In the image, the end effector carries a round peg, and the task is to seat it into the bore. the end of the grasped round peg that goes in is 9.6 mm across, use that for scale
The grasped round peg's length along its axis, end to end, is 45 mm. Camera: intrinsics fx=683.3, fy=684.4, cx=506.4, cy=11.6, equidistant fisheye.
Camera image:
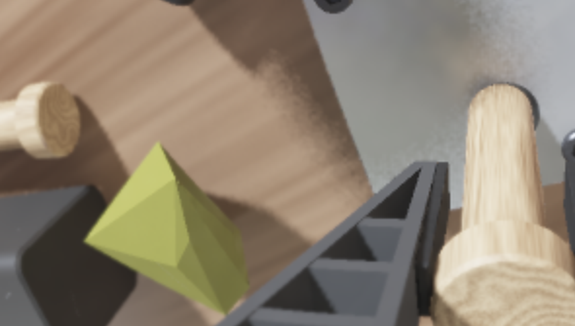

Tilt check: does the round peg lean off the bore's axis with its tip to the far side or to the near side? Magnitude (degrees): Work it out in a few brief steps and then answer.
If it were straight, the round peg would be seen about 21° from end-on
It's seen about 25° from end-on
Its back end leans 25 - 21 = 4° to the far side, so its tip points to the near side
=> 4° to the near side
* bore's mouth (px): (505, 114)
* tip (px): (500, 113)
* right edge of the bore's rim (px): (539, 112)
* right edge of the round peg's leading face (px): (531, 111)
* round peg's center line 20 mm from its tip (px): (502, 180)
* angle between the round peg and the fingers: 5°
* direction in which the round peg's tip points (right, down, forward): [-0.02, -0.29, 0.96]
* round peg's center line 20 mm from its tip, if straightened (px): (503, 171)
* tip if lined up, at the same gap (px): (506, 118)
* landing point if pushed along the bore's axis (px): (500, 110)
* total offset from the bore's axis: 1.1 mm
